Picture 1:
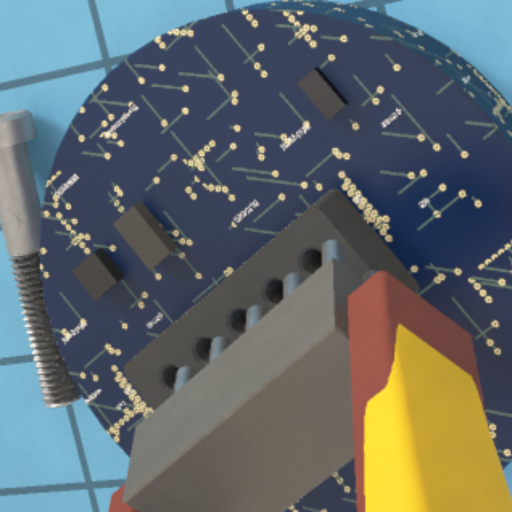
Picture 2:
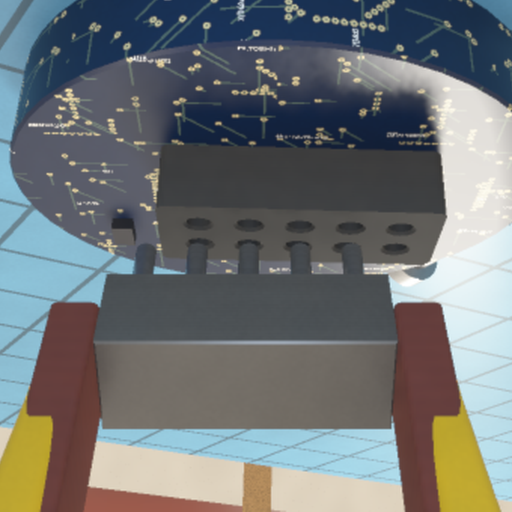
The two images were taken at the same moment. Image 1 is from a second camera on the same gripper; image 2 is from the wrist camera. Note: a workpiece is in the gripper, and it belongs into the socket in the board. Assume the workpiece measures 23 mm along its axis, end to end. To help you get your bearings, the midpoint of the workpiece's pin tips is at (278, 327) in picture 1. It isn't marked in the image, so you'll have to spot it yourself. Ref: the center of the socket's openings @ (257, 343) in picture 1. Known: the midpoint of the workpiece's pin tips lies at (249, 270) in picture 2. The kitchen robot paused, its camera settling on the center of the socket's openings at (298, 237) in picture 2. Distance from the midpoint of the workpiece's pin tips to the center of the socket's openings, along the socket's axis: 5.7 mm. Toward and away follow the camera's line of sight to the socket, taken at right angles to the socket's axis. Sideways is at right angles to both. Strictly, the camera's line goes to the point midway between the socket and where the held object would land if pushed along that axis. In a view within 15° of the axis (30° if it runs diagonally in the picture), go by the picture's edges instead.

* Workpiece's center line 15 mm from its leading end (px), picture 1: (275, 405)
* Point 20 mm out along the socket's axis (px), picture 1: (204, 401)
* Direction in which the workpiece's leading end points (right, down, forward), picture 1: [0.00, -0.45, 0.90]
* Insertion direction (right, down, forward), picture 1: [0.31, -0.12, 0.94]
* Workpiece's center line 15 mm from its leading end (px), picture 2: (247, 344)
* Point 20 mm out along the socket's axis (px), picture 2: (298, 365)
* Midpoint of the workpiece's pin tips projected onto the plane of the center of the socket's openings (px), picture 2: (250, 236)
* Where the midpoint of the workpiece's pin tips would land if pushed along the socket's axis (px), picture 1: (290, 313)
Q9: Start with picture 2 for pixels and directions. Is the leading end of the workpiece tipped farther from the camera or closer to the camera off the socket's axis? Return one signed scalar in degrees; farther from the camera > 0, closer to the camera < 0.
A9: 26
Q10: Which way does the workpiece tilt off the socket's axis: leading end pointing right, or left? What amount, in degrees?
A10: 1° left
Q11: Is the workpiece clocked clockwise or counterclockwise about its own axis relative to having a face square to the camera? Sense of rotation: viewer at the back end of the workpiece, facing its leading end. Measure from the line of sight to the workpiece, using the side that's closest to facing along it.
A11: Counterclockwise
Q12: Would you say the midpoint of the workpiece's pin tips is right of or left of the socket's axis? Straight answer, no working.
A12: Left
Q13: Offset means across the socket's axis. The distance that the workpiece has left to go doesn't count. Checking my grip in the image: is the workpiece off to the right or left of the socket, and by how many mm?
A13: Left, 7.8 mm
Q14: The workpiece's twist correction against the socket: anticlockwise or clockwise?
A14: The twist correction is clockwise.
